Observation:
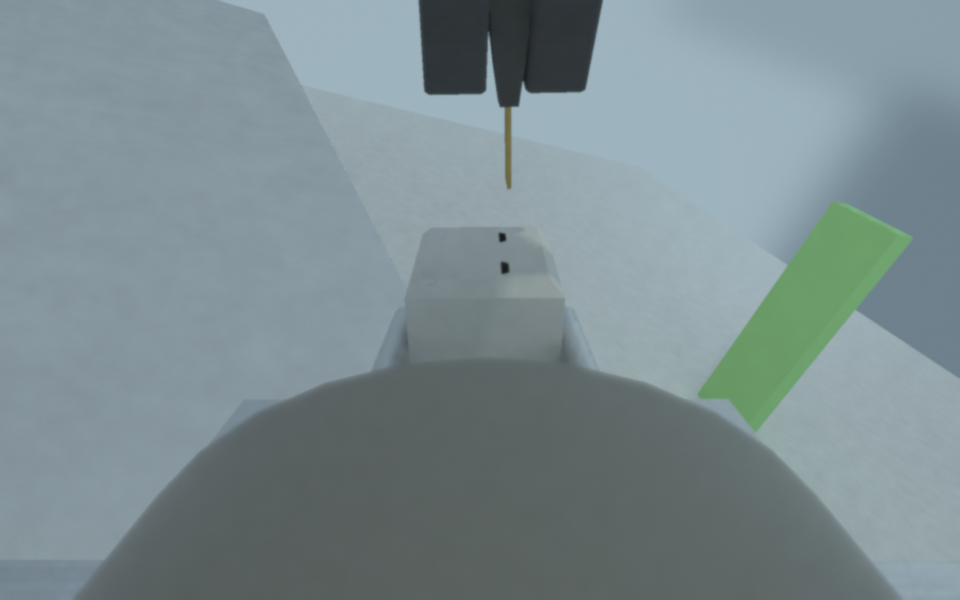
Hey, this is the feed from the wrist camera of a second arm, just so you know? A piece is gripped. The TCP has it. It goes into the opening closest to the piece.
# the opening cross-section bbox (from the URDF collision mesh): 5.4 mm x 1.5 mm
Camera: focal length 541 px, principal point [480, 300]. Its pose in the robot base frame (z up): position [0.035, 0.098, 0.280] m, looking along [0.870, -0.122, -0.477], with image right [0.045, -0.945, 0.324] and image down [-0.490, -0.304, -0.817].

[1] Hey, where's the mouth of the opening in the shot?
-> [502, 237]
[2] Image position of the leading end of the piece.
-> [508, 185]
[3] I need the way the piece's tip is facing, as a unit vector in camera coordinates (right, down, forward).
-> [0.03, 0.82, 0.57]
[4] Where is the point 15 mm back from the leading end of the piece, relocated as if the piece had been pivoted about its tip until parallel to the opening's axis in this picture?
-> [510, 101]
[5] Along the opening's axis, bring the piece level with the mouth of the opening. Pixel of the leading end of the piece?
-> [507, 234]
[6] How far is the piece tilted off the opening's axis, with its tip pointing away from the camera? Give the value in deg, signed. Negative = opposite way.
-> 6.9
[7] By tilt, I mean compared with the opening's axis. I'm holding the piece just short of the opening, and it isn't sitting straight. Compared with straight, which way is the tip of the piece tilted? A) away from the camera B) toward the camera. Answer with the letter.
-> A
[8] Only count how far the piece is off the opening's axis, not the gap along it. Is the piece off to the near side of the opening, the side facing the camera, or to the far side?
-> far
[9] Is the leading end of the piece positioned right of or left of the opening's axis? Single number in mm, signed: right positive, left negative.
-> 1.0
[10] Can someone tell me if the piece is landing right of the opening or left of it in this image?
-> It's landing right of it.
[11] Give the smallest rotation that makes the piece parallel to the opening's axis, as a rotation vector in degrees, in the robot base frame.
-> [1, 6, -2]
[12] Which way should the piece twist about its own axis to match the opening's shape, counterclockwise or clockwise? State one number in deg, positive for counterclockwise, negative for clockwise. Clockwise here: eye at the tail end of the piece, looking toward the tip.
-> -3.2
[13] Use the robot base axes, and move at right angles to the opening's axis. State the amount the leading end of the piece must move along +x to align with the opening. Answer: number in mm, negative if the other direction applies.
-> -1.6
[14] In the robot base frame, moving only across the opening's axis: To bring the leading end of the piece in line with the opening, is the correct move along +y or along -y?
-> +y
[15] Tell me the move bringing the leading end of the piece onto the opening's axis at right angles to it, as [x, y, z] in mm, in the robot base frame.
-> [-1.6, 0.9, -0.3]
